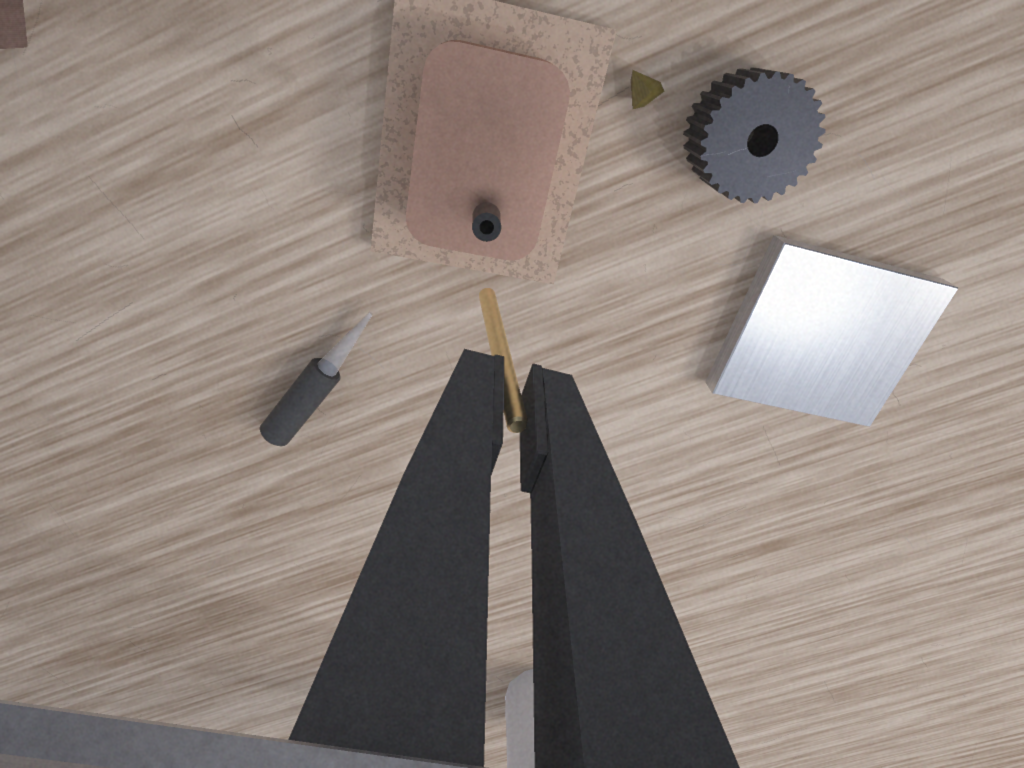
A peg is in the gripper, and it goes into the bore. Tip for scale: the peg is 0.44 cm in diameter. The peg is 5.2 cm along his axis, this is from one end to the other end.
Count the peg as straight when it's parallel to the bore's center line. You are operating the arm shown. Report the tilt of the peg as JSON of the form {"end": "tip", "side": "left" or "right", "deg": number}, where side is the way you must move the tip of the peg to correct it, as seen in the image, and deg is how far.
{"end": "tip", "side": "right", "deg": 6.5}
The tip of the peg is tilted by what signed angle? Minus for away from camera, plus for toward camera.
+8.2°
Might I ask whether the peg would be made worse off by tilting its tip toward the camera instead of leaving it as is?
Yes
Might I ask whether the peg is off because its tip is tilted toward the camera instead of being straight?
Yes
